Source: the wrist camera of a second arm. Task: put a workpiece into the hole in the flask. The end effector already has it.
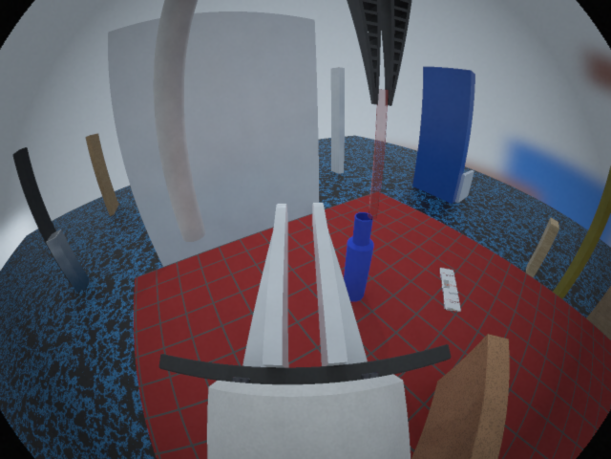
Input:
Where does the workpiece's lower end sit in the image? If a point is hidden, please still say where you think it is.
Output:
(372, 216)
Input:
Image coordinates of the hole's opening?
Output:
(364, 216)
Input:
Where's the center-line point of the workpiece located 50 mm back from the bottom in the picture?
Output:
(377, 169)
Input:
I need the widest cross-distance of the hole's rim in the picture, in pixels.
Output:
16 px
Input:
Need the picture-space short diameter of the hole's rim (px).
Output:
8 px
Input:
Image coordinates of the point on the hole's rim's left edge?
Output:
(356, 215)
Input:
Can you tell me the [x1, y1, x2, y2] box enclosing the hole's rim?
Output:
[356, 212, 371, 220]
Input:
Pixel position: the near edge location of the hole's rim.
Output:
(363, 220)
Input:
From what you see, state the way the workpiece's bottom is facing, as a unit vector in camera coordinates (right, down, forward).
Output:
[0.03, 0.84, 0.54]
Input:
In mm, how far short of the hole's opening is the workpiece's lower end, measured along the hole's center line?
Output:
1.8 mm
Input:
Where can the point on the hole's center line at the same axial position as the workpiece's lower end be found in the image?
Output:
(364, 214)
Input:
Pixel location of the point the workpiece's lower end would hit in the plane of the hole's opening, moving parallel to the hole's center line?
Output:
(372, 218)
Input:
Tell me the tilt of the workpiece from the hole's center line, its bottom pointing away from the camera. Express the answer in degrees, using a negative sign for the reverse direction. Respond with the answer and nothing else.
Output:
0
